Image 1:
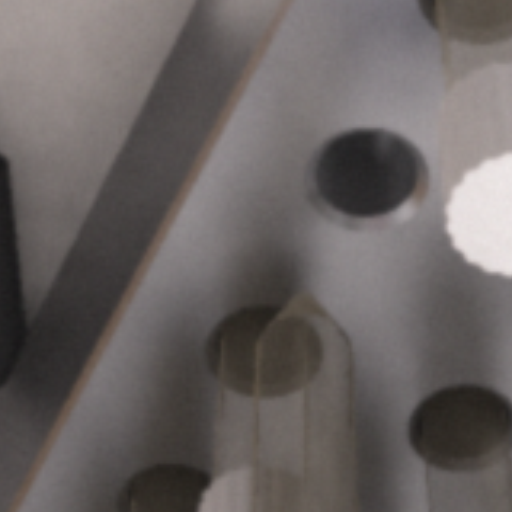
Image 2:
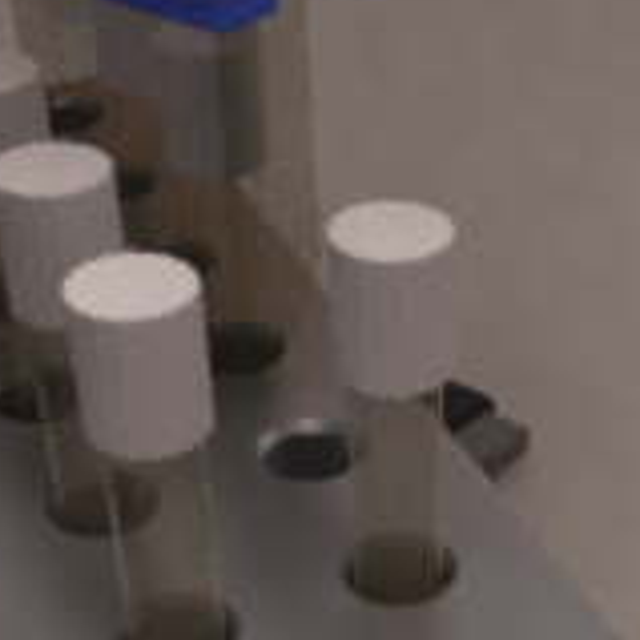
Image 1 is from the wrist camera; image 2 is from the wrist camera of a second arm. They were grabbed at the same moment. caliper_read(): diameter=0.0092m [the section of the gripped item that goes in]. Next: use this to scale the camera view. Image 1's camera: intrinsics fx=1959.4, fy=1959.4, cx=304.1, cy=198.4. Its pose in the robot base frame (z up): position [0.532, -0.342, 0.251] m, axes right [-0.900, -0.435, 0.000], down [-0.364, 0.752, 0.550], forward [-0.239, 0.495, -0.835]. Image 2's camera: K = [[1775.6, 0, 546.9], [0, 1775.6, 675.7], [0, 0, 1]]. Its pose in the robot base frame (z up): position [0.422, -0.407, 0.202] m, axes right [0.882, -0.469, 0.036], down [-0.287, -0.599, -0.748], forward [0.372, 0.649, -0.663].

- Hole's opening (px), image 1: (366, 180)
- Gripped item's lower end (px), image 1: (304, 301)
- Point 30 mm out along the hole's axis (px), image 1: (376, 368)
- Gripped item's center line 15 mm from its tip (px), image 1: (304, 398)
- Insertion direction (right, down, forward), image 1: [0.00, -0.55, 0.84]
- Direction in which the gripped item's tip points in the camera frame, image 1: [0.00, -0.55, 0.84]
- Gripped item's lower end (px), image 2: (283, 339)
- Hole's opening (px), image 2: (310, 449)
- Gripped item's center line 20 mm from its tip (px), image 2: (271, 175)
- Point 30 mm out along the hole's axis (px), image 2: (295, 203)
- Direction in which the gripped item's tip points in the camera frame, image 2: [-0.04, 0.75, 0.66]
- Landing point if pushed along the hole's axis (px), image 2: (287, 397)
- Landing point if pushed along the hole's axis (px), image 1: (304, 256)
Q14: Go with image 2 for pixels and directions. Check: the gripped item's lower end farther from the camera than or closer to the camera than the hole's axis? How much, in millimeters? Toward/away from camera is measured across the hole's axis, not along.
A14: 11 mm farther
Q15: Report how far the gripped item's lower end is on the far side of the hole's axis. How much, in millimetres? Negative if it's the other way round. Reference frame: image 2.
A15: 11
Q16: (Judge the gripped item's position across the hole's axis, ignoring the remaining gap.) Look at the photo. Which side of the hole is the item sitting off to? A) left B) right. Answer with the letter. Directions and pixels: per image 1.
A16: A
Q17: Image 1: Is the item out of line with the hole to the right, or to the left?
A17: left
